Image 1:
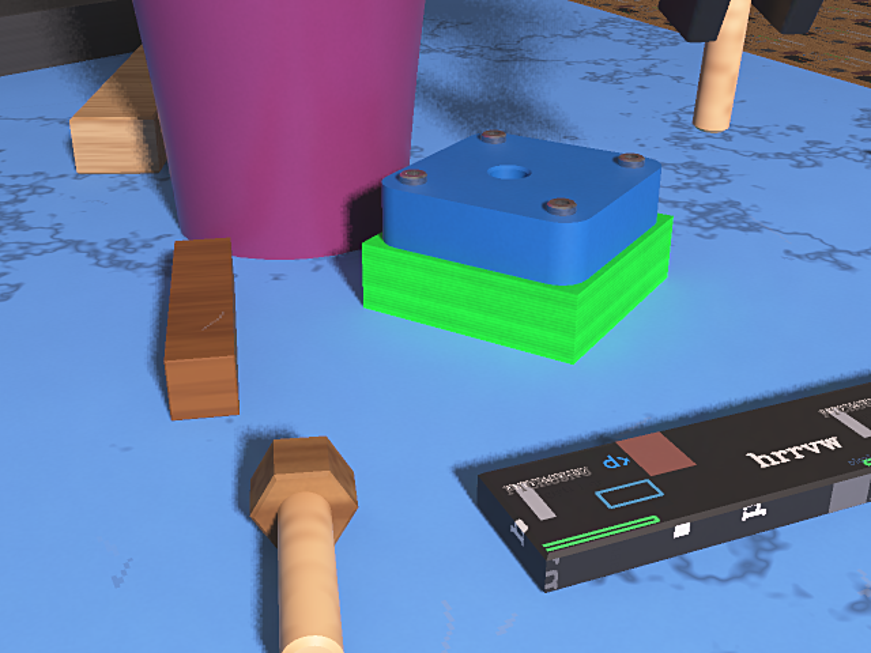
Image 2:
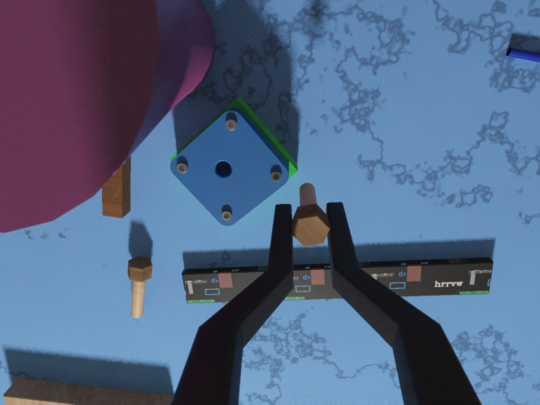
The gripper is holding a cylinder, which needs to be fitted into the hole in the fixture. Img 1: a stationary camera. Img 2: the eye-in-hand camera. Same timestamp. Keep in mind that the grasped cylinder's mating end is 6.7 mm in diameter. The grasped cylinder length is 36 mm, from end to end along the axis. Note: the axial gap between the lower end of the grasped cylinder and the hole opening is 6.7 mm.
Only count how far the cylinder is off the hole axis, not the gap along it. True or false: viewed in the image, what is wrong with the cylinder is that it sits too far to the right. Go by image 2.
True

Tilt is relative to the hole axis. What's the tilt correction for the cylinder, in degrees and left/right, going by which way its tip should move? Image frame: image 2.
2° right

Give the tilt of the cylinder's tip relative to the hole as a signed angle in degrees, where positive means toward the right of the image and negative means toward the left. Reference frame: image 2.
-2°

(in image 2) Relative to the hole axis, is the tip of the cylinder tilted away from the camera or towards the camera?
towards

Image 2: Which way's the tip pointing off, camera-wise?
Toward the camera.
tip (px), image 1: (709, 127)
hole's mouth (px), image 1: (509, 172)
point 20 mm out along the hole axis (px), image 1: (512, 61)
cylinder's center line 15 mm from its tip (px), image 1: (723, 47)
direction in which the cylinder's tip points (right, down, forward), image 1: [-0.03, 0.86, 0.51]
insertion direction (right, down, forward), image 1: [0.00, 0.90, 0.44]
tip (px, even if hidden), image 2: (307, 189)
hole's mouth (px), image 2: (223, 169)
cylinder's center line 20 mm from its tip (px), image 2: (308, 210)
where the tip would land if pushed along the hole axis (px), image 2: (306, 184)
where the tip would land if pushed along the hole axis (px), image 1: (705, 163)
